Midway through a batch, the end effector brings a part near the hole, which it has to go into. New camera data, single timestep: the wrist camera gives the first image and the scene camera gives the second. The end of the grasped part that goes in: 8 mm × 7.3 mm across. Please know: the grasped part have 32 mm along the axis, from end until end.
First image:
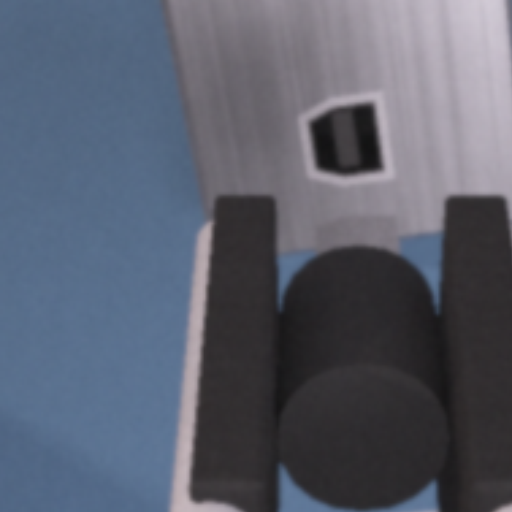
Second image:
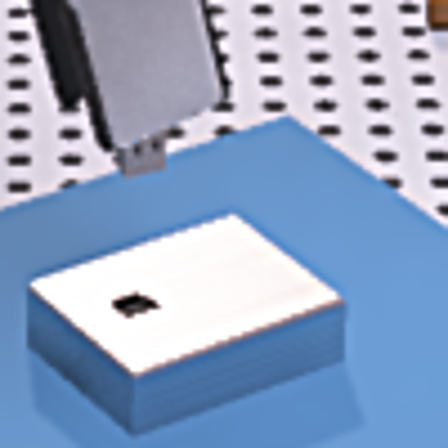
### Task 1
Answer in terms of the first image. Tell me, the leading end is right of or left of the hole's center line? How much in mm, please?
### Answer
right, 1 mm
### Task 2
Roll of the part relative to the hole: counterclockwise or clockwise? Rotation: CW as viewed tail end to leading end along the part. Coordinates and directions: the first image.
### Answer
clockwise
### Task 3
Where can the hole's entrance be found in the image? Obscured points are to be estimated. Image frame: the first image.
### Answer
(345, 141)
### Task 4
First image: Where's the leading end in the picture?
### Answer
(355, 254)
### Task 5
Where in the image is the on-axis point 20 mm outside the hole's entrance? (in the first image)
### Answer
(348, 214)
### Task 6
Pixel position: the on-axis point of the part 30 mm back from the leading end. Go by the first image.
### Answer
(362, 423)
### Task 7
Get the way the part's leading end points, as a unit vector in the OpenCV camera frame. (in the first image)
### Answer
[0.00, -0.46, 0.89]
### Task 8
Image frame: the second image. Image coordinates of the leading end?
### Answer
(137, 165)
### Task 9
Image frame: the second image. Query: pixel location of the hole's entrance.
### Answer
(133, 304)
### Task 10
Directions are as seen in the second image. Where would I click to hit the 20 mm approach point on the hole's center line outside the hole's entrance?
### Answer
(134, 212)
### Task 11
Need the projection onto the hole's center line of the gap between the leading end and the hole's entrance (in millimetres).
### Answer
30 mm
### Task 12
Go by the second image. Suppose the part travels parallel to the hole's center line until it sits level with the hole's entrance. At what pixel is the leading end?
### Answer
(136, 305)
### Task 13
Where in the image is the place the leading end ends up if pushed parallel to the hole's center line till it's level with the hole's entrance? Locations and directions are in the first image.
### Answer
(350, 138)
